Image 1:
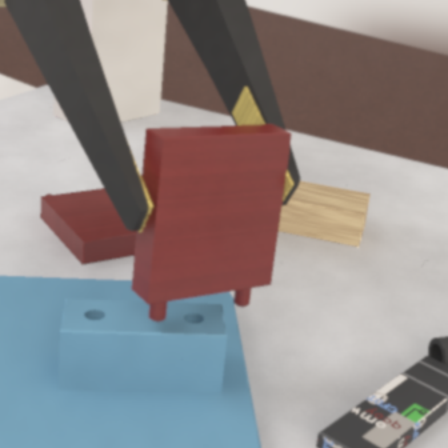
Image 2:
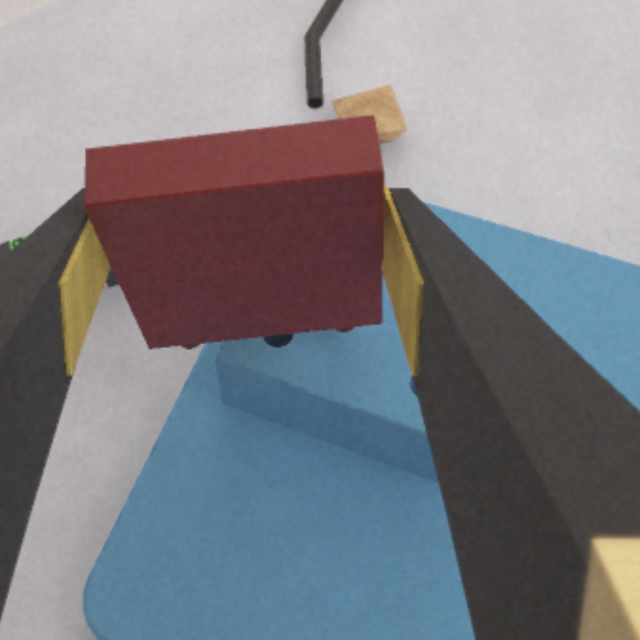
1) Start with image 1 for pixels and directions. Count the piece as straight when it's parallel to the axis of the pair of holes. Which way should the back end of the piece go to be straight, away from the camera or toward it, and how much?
Toward the camera, 5 degrees.
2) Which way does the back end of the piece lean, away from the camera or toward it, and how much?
Away from the camera, 5 degrees.
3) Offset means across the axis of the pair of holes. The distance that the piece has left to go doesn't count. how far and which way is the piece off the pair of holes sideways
16 mm right
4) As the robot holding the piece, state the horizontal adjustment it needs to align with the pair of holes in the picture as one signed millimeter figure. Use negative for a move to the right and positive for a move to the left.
+16 mm
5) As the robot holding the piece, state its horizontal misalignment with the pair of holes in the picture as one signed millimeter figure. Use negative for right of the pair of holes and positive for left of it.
-16 mm
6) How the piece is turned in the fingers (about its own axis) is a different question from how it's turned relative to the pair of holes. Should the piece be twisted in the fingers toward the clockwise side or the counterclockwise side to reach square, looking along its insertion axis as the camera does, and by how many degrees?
the clockwise side, 4 degrees
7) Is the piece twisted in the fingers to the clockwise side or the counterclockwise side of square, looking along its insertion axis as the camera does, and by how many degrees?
the counterclockwise side, 4 degrees
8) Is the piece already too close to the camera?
No
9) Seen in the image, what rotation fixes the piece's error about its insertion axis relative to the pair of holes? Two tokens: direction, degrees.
clockwise 26
